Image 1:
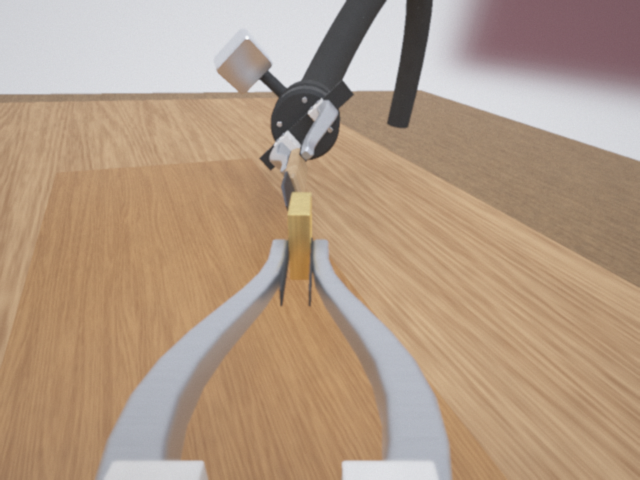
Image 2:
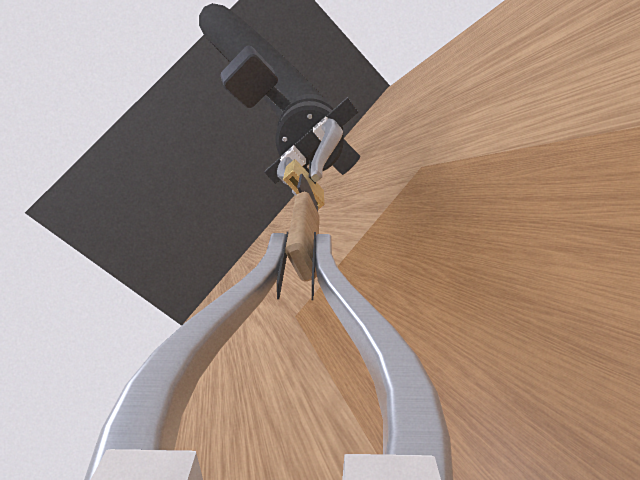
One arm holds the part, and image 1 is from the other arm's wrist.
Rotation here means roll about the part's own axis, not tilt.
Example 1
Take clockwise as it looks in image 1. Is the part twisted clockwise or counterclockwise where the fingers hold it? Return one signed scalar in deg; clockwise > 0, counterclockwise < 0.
24
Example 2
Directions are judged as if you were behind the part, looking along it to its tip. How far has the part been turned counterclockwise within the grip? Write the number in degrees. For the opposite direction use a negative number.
24
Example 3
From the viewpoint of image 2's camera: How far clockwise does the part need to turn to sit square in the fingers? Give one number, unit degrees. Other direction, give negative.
24
